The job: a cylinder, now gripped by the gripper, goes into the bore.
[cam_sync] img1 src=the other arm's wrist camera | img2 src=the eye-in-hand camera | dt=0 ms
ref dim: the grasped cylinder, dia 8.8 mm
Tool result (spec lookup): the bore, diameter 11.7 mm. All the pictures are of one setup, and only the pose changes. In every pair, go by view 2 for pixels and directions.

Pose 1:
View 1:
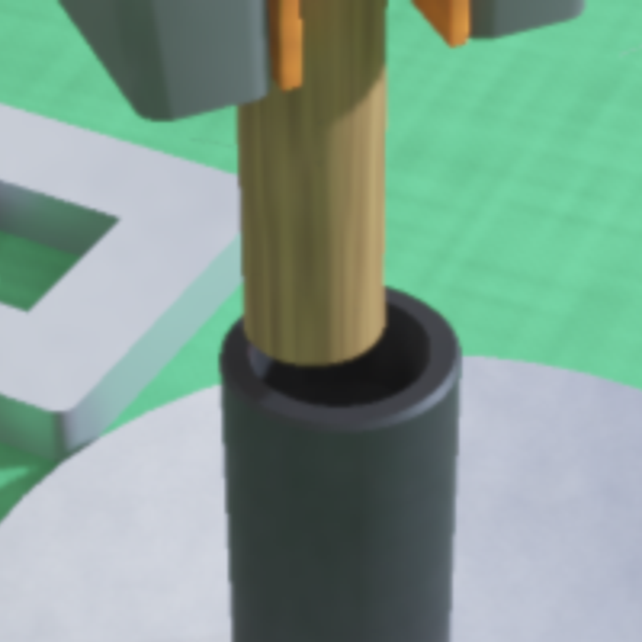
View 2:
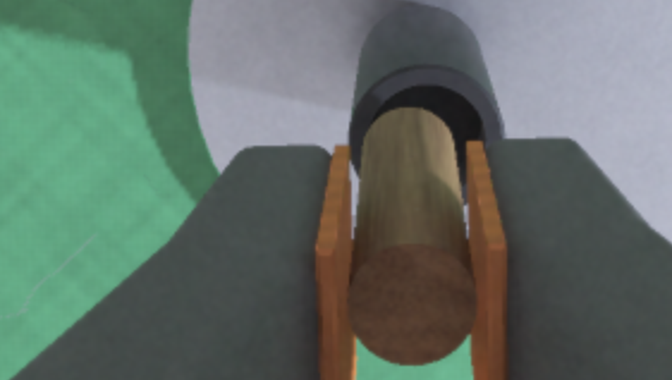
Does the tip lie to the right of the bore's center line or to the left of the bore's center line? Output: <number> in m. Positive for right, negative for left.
-0.0018

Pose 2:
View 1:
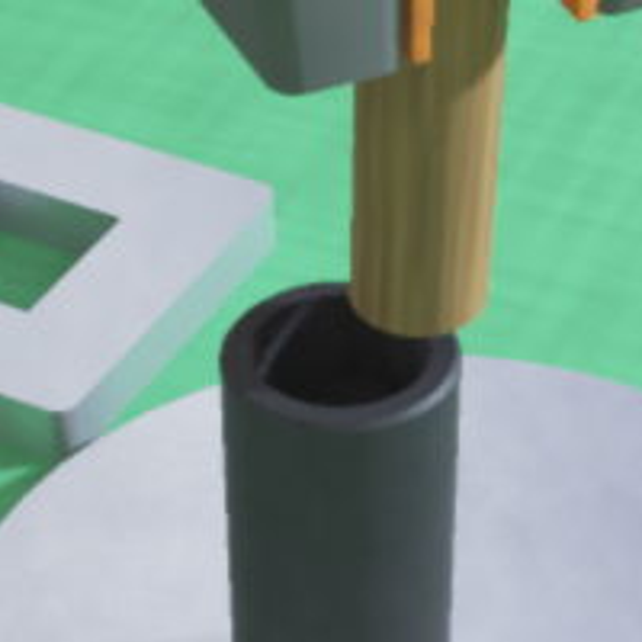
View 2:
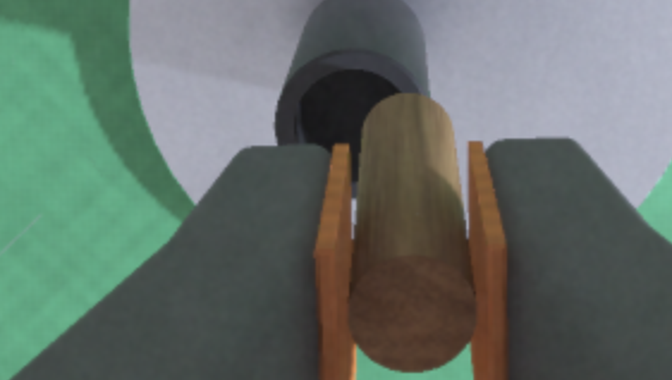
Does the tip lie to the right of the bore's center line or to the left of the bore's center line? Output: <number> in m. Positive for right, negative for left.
0.0053

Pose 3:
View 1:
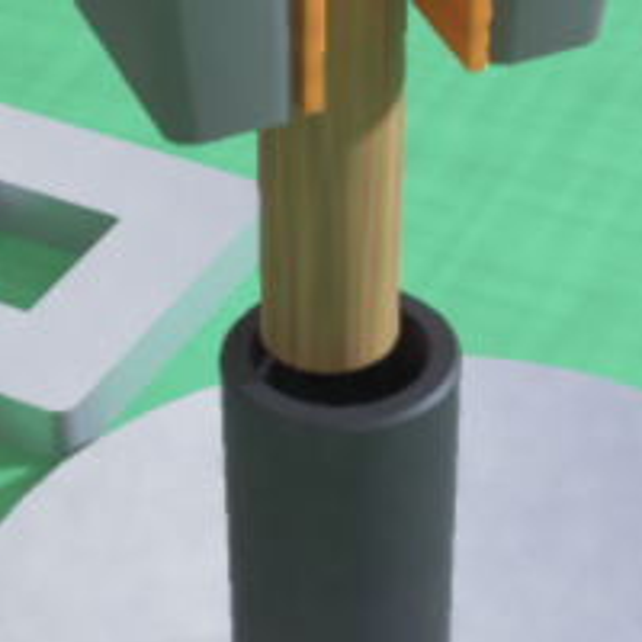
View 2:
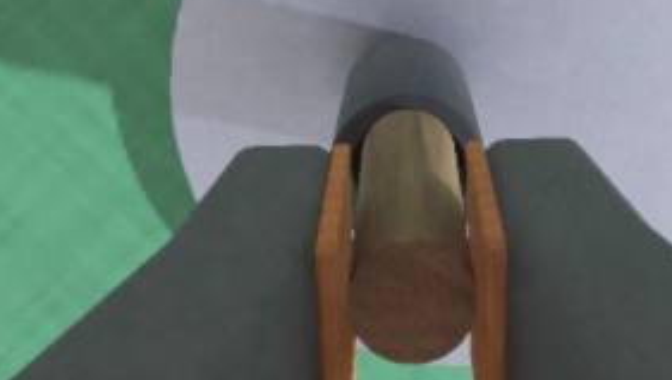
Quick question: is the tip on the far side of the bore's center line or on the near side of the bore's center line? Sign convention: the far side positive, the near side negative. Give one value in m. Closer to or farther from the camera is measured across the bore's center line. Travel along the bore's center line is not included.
-0.0020
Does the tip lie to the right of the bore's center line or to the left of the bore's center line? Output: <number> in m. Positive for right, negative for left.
0.0001
